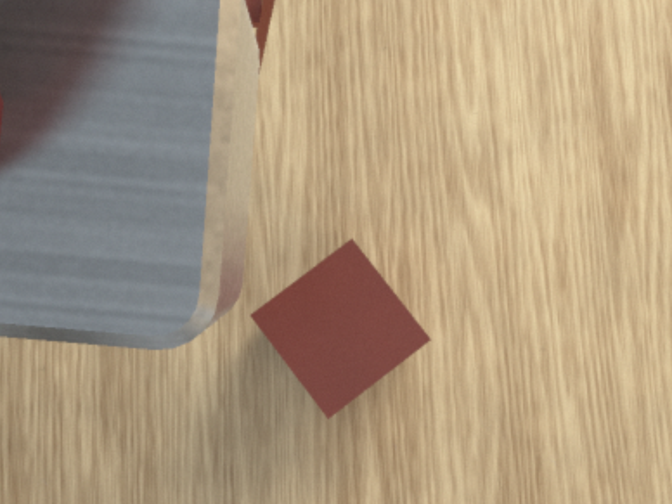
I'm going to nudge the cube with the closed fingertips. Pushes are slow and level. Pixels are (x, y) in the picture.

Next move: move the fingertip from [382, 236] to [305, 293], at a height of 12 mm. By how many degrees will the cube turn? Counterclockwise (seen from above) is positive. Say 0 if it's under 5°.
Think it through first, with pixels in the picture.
In the picture, it goes mostly left.
The center of mass is at [337, 332].
The push's line passes above the center of mass.
Pushing left, above the center of mass, turns it counterclockwise.
Answer: 37
